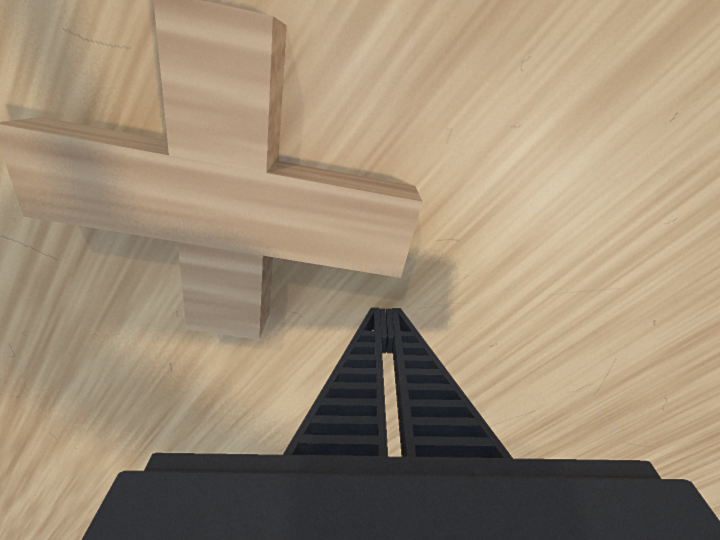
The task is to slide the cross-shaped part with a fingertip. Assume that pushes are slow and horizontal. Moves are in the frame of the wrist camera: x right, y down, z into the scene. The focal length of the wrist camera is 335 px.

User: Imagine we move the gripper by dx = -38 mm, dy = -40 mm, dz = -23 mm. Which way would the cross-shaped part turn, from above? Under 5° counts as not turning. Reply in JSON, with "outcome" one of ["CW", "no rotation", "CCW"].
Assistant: {"outcome": "CCW"}
